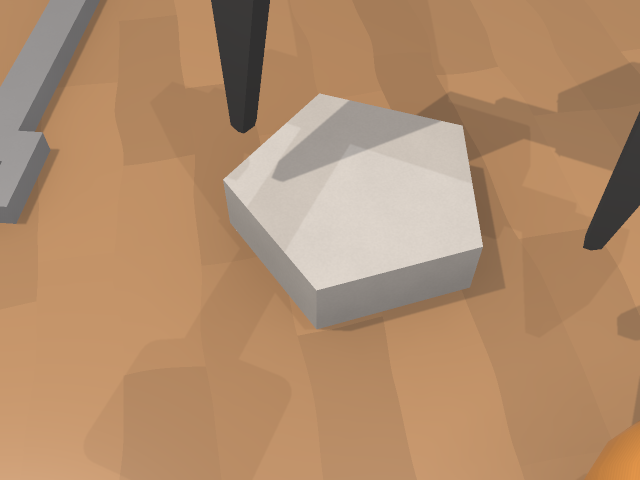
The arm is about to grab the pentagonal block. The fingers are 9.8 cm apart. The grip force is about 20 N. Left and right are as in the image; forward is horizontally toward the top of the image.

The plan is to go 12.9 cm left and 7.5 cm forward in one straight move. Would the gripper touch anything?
No.
